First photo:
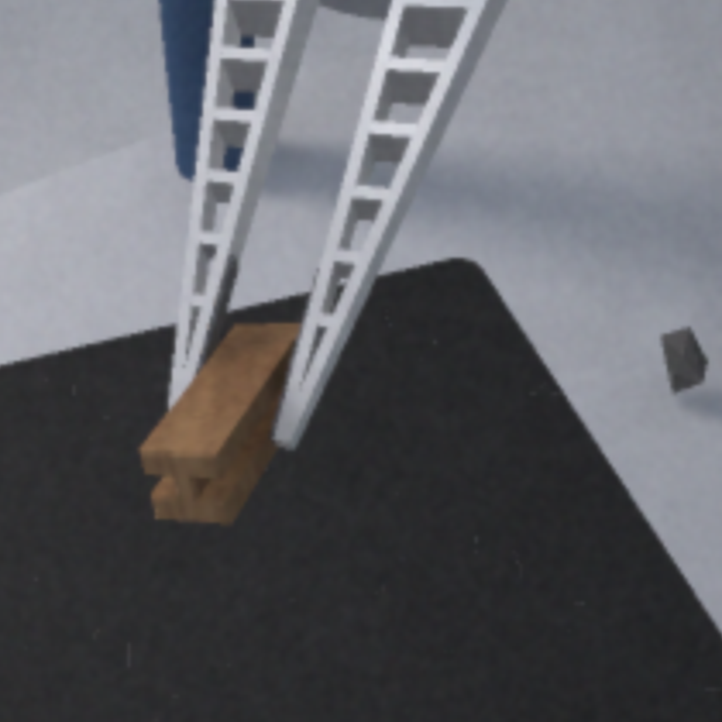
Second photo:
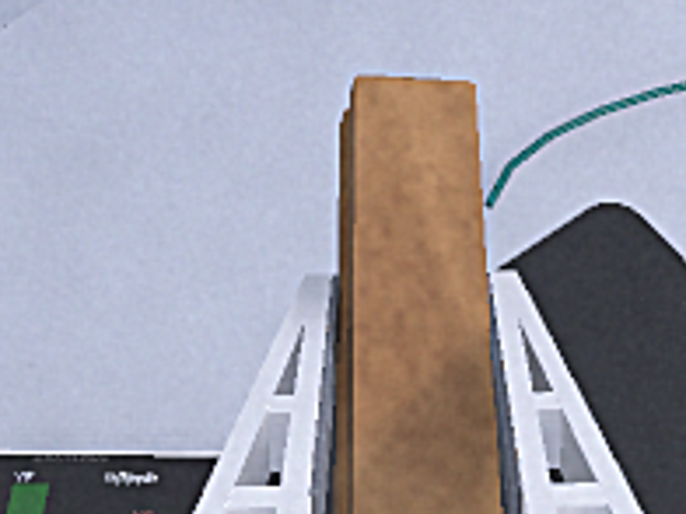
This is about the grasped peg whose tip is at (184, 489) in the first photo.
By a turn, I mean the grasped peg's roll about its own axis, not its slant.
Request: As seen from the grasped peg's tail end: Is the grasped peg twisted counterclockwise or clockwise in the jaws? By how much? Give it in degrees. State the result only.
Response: clockwise, 11°

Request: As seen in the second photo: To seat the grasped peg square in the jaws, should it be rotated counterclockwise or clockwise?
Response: counterclockwise

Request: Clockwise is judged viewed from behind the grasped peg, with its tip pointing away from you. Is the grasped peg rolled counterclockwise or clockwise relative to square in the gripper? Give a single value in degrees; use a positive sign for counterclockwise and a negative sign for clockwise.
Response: -11
